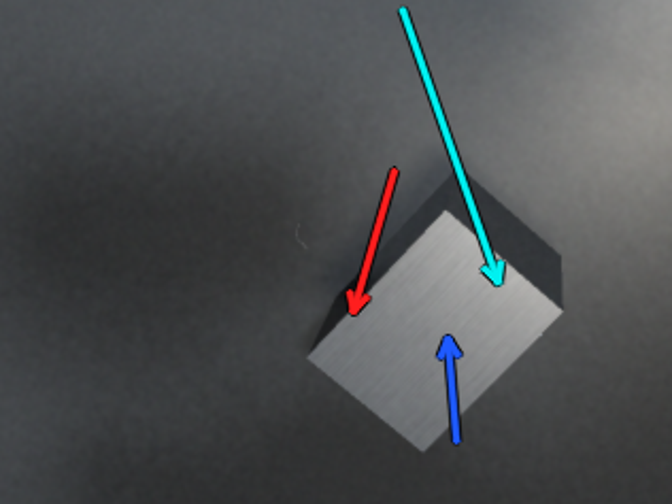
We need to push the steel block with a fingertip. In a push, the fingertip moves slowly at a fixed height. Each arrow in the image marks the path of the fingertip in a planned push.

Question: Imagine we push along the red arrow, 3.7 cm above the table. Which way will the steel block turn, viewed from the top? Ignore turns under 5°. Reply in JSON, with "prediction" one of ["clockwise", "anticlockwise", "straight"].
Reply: {"prediction": "anticlockwise"}

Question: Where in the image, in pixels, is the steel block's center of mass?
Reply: (441, 303)

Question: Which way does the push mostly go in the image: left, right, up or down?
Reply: down

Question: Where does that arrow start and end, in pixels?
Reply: From (394, 171) to (353, 311)
